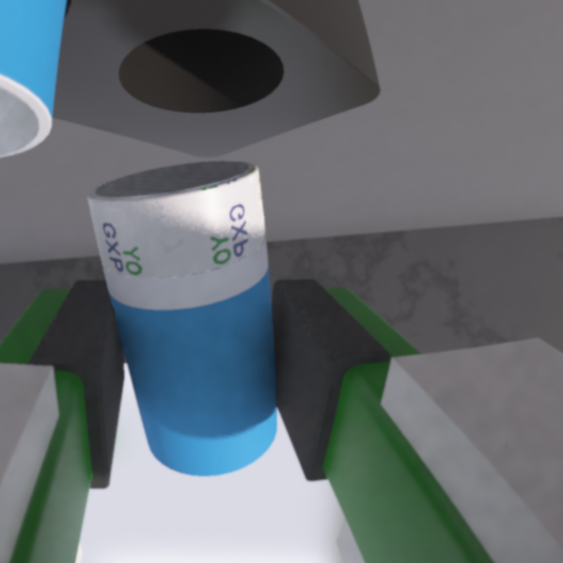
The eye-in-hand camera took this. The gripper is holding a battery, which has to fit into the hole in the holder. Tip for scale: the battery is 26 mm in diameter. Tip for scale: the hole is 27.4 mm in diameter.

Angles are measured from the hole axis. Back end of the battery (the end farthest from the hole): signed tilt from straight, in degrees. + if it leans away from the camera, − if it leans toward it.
28°

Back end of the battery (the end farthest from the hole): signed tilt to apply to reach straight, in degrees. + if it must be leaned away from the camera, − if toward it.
-28°

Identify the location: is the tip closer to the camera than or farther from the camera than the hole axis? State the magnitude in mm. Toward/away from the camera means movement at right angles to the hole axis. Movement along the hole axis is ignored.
1 mm closer

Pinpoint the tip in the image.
[171, 176]

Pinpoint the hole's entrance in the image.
[201, 77]

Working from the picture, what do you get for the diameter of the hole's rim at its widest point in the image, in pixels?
165

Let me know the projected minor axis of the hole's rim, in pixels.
84

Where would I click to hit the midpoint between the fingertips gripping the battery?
[196, 333]

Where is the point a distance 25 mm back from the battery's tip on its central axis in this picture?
[195, 322]

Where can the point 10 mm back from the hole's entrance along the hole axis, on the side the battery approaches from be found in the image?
[203, 131]

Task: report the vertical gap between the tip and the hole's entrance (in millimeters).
18
